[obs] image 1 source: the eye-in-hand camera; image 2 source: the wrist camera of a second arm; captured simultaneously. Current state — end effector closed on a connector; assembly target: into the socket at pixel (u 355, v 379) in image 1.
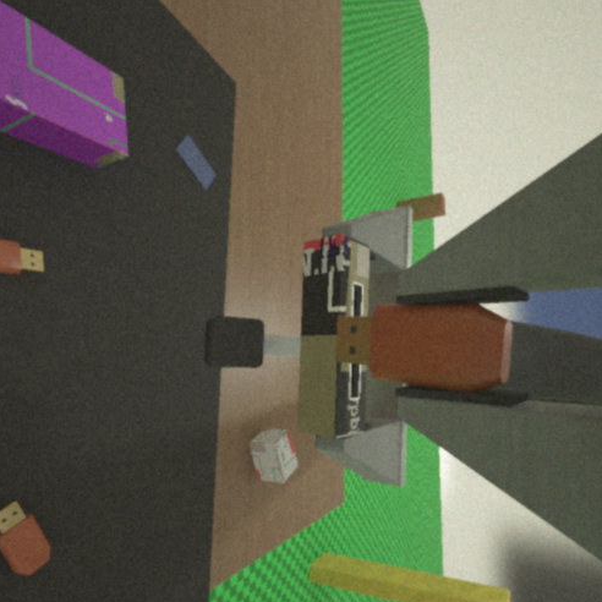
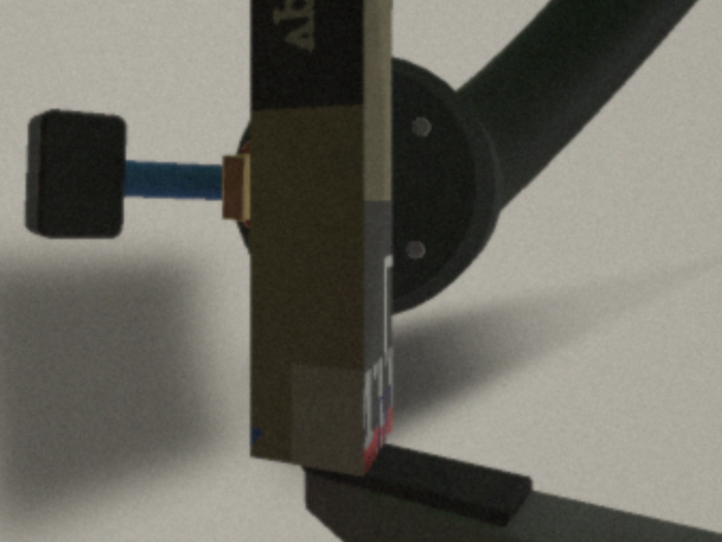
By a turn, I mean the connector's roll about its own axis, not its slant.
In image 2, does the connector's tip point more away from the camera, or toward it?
toward
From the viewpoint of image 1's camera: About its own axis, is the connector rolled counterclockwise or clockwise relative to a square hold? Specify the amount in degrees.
0°
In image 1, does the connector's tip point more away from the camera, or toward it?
away
